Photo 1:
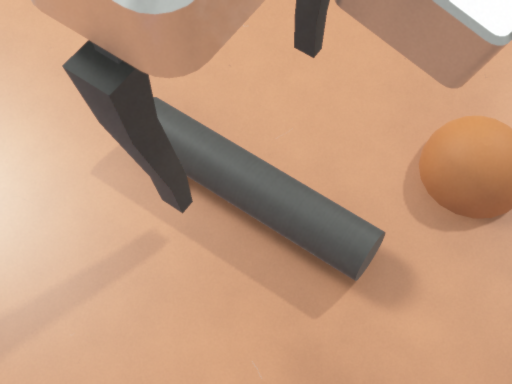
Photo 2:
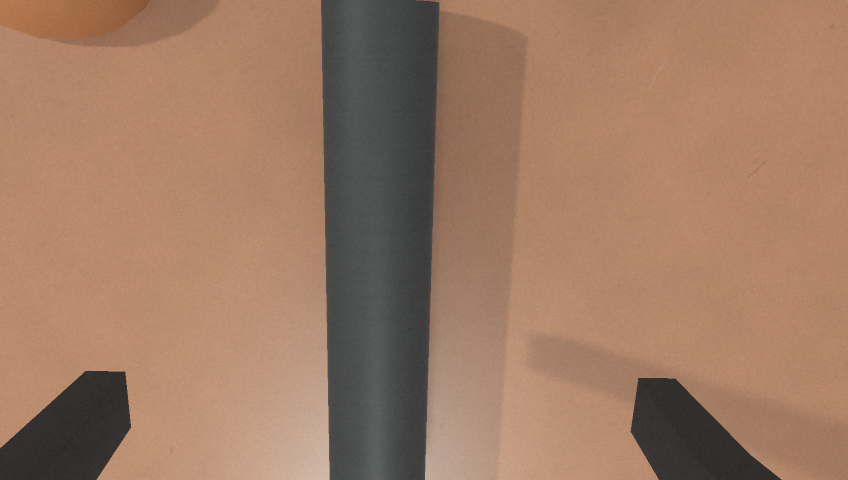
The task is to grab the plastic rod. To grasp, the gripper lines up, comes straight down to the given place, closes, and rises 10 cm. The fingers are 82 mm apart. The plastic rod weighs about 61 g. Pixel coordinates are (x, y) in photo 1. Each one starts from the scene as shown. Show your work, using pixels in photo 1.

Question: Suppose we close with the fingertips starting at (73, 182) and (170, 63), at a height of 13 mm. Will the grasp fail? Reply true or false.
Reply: Way in: clear.
Between the pads: nothing. They close 3 mm to the side of it.
Answer: true

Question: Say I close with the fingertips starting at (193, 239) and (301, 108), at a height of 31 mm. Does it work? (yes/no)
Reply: Way in: clear.
Between the pads: nothing. They close 6 mm short of it.
Answer: no

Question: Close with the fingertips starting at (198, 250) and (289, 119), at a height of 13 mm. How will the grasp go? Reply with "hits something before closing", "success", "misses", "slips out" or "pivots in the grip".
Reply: Way in: clear.
The fingers overlap it by 13 mm from their tips.
Width at the pads: 25 mm
Once gripped, the pads press on it about 5° from head-on.
Weight: about 61 g
Center of mass: (251, 184), 3 mm horizontally from the middle of where it's gripped
The pads can hold that.
Answer: success

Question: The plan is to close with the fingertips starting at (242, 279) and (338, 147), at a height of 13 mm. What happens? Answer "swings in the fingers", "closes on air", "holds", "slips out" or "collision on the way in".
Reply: Way in: clear.
The fingers overlap it by 13 mm from their tips.
Width at the pads: 25 mm
Once gripped, the pads press on it about 5° from head-on.
Weight: about 61 g
Center of mass: (251, 184), 24 mm horizontally from the middle of where it's gripped
The pads can hold that.
Answer: holds

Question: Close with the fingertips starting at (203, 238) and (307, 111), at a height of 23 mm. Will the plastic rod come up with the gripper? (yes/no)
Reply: Way in: clear.
The fingers overlap it by 2 mm from their tips.
They meet a corner or a slope.
That's too steep for friction to hold.
Answer: no
